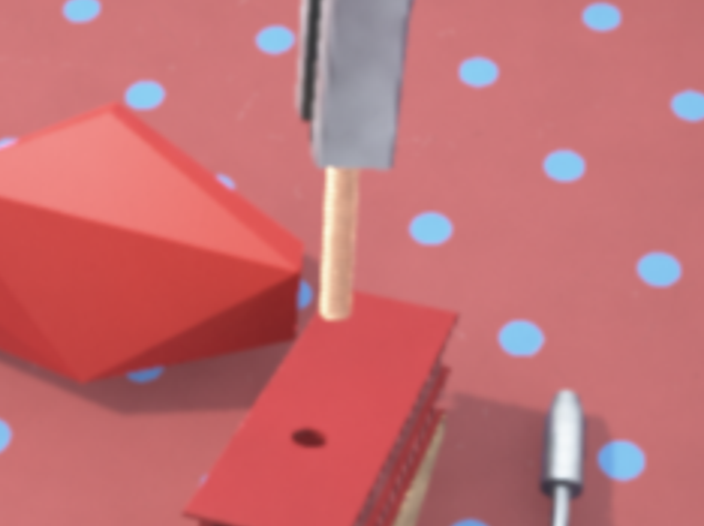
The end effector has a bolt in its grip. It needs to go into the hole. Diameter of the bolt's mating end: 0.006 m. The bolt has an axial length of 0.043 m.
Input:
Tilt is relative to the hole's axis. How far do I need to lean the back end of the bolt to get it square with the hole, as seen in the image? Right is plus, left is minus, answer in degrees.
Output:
3°
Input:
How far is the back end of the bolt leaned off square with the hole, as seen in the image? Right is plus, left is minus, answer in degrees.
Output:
-3°
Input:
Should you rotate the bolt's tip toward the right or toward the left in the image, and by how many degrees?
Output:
Toward the left, 3°
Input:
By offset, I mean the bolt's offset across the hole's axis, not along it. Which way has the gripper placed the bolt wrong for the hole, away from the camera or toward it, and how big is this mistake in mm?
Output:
Away from the camera, 3.3 mm.
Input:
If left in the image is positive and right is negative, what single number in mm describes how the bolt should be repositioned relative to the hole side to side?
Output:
+2.4 mm
